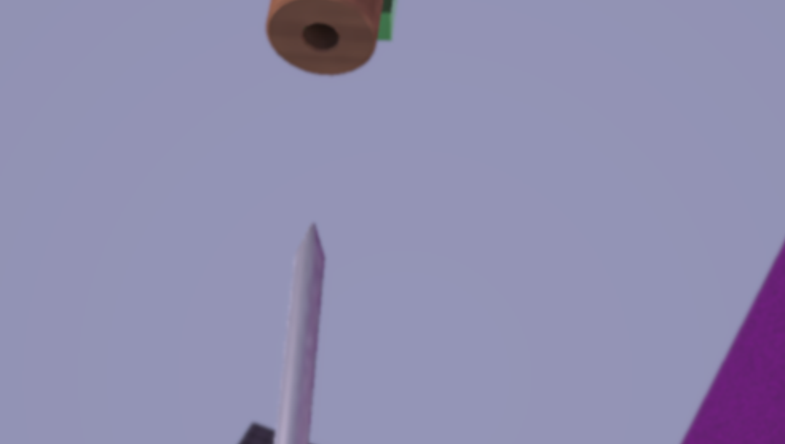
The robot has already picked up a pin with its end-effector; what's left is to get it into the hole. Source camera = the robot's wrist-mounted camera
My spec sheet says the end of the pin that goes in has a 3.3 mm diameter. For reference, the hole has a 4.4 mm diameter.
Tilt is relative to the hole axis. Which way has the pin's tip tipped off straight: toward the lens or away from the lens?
Away from the lens, by 8°.
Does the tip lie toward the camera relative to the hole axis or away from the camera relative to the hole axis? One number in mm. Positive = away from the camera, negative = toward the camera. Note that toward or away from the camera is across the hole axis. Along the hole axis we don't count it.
-0.8
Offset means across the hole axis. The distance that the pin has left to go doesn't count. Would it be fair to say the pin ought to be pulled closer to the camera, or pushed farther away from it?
pushed
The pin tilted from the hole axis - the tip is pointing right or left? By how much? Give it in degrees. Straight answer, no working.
left, 2 degrees
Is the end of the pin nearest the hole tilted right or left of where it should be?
left
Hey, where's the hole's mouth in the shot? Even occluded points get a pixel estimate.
(320, 37)
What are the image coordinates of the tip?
(313, 224)
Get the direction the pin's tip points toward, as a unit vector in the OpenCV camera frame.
[0.02, -0.79, 0.61]
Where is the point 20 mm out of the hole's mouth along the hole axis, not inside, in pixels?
(298, 167)
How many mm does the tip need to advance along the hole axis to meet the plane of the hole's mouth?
27.9 mm
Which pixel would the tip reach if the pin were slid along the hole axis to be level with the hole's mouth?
(343, 37)
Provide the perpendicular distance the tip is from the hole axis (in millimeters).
2.8 mm
